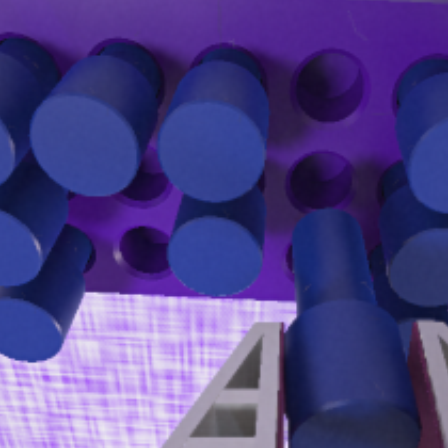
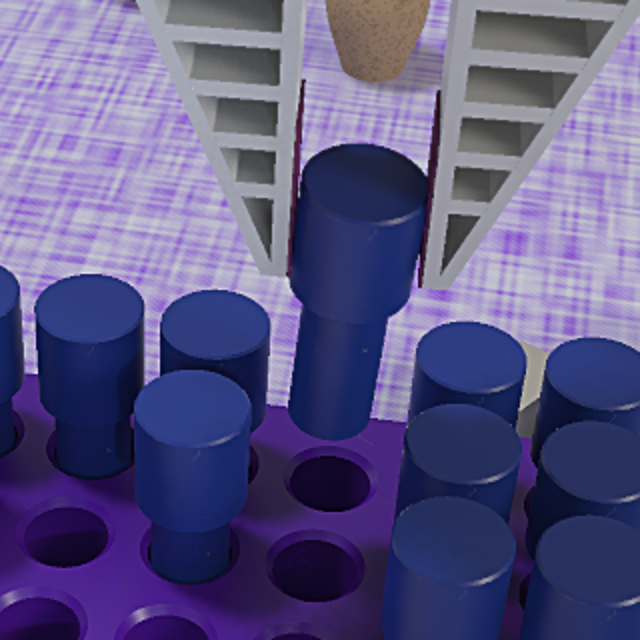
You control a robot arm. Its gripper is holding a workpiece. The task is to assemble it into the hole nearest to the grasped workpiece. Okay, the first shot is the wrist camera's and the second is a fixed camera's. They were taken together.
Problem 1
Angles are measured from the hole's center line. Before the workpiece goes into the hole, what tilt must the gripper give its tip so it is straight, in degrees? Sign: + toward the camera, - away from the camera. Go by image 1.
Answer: -4.1°
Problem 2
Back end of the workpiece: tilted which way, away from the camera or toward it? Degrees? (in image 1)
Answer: Away from the camera, 4.1°
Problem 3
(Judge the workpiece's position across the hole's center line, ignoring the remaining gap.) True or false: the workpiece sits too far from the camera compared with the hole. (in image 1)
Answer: False
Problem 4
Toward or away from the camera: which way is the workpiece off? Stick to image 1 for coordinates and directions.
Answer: Toward the camera
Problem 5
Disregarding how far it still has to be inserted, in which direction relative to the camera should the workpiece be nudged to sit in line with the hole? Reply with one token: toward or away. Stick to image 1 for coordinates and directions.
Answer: away
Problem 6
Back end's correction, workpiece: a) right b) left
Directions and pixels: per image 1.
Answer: b
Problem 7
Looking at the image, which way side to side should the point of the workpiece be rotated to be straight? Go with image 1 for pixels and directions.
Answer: Right
